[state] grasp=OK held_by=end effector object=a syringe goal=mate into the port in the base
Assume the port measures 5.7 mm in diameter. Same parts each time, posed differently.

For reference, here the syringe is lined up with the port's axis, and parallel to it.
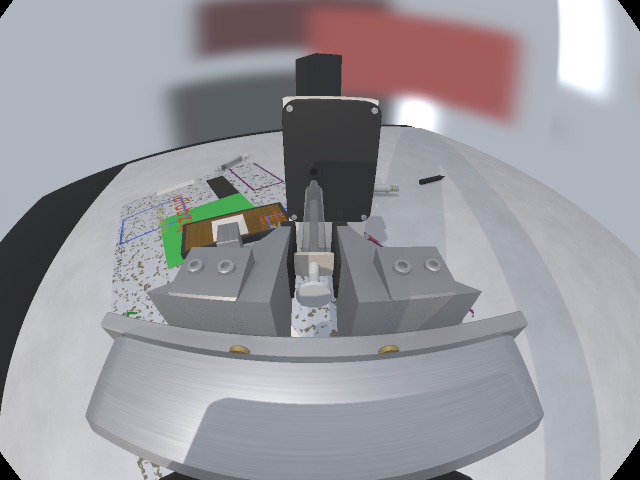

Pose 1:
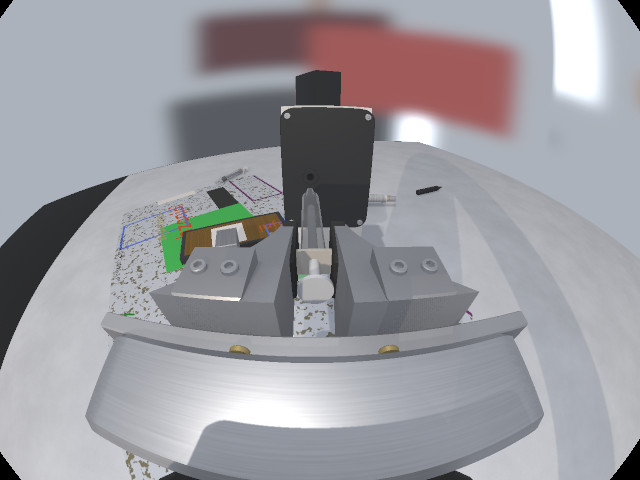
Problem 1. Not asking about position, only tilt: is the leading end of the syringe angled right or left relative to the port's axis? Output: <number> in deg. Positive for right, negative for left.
-2
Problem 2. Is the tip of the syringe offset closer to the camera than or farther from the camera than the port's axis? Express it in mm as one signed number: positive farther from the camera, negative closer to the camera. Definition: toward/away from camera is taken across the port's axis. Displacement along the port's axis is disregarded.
2
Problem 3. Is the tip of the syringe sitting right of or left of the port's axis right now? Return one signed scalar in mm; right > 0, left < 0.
0
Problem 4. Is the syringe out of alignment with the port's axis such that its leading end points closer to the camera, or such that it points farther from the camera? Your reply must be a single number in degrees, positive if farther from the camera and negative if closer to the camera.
1
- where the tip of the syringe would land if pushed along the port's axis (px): (310, 179)
